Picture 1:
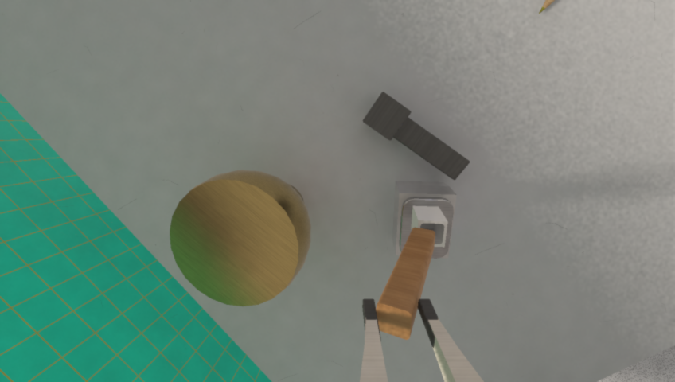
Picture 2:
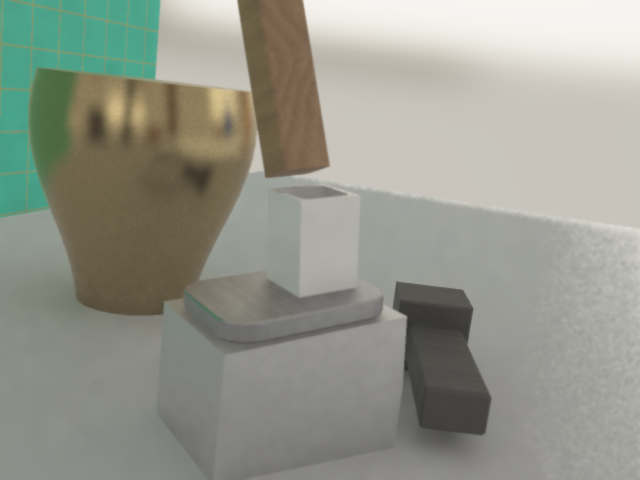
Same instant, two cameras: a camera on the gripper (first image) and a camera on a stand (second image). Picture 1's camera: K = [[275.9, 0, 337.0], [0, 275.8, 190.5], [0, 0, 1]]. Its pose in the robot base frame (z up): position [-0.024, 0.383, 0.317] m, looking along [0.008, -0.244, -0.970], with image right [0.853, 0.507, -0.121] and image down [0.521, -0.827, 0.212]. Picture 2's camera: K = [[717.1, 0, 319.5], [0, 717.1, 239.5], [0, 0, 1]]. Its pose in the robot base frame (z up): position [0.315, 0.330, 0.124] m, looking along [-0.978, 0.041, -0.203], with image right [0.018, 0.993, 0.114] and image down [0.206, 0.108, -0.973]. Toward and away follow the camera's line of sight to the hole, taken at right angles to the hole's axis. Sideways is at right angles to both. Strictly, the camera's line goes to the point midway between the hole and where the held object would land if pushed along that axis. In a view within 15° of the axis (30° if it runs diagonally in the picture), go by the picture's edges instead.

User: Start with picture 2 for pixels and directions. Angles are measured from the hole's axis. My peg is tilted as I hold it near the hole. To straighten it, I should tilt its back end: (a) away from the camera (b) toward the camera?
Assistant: b

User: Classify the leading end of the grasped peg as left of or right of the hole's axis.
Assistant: Left

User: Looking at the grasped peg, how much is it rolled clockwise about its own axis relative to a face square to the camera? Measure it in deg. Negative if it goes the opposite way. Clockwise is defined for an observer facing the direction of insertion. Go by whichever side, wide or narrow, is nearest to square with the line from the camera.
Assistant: -29

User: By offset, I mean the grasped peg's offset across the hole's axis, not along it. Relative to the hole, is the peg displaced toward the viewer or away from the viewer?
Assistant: Away from the viewer

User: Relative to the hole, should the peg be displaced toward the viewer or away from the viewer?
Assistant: Toward the viewer

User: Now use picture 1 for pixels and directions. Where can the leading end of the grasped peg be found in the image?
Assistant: [422, 239]

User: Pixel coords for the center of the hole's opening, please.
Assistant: [431, 233]

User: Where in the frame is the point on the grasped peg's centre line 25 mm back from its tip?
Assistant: [417, 254]

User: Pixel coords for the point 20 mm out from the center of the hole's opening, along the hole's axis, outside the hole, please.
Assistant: [436, 245]

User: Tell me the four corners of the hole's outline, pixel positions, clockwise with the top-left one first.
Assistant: [420, 222], [444, 223], [442, 244], [418, 243]

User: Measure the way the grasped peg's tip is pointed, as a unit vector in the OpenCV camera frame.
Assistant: [0.43, -0.31, 0.85]

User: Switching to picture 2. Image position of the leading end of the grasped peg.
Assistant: [297, 172]

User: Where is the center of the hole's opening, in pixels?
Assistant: [313, 192]

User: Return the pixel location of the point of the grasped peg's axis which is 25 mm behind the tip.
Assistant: [286, 103]

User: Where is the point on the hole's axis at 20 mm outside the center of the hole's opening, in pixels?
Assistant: [314, 135]

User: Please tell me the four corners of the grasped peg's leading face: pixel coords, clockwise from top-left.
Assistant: [262, 178], [286, 169], [333, 165], [307, 174]

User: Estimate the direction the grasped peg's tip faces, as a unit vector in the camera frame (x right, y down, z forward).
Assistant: [0.16, 0.99, -0.01]

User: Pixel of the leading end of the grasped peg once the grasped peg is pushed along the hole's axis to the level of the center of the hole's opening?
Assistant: [297, 188]

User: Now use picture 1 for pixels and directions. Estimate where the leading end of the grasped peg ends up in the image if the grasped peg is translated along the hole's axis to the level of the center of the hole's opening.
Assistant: [421, 235]

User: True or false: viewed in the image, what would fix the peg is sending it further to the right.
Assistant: True

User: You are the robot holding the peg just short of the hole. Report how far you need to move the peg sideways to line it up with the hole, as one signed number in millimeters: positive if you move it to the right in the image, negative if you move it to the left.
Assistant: +8.2 mm
